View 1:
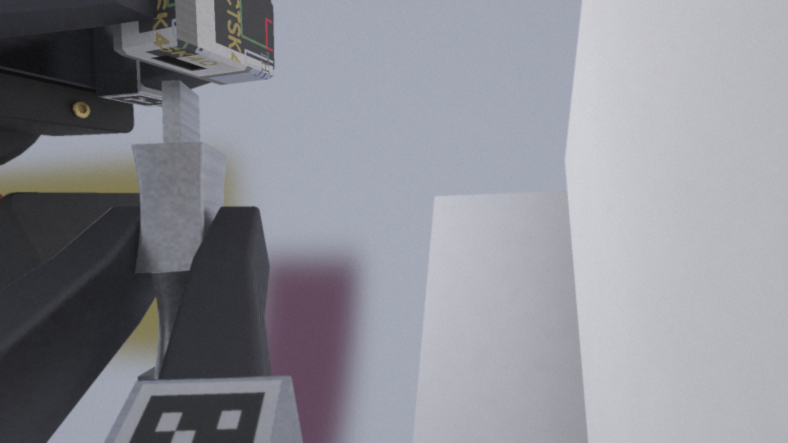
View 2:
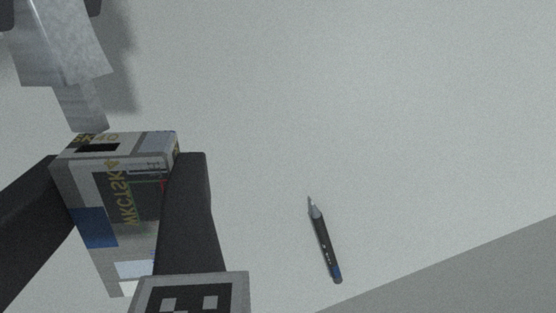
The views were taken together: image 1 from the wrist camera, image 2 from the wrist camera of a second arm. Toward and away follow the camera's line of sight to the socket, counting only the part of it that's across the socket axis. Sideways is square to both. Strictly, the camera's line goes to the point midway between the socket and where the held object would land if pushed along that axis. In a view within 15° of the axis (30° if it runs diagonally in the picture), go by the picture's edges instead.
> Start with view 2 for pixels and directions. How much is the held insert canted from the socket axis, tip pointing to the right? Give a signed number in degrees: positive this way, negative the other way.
+3

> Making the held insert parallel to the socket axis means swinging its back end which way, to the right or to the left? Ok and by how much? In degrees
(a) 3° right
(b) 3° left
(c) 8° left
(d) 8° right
a

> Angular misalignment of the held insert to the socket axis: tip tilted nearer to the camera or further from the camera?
nearer

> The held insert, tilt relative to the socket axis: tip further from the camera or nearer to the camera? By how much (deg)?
nearer, 7°

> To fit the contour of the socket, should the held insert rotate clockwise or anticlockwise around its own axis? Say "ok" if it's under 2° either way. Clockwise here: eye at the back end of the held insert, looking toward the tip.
anticlockwise

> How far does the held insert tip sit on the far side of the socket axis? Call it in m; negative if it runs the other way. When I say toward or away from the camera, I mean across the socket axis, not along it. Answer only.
0.0000

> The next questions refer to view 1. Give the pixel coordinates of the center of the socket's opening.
(180, 63)

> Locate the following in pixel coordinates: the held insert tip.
(181, 88)

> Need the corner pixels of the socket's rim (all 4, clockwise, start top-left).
(152, 58), (167, 55), (206, 68), (192, 70)

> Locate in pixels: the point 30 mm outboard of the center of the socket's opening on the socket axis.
(187, 211)

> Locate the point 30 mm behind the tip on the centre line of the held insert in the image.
(185, 236)

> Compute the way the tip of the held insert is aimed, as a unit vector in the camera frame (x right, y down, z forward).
[-0.06, -1.00, 0.05]

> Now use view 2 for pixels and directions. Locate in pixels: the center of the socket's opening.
(97, 147)

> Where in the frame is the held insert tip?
(91, 130)

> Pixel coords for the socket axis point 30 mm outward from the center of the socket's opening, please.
(52, 20)

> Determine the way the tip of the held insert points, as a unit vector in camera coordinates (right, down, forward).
[0.09, 0.88, 0.46]

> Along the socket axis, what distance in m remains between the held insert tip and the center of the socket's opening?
0.0049 m

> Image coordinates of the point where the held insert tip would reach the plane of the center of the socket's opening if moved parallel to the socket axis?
(97, 147)

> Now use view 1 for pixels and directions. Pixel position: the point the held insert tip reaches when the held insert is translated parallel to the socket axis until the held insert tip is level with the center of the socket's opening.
(180, 63)
